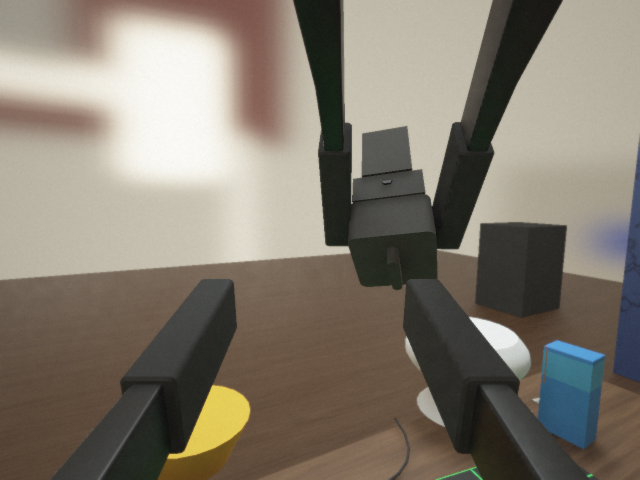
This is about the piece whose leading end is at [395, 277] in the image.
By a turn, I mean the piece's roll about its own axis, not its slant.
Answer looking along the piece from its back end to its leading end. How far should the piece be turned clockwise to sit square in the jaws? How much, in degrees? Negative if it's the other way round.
-11.1

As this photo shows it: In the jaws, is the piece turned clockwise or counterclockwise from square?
Counterclockwise

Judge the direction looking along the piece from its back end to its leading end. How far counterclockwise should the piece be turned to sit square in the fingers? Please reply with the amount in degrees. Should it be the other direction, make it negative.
11.1
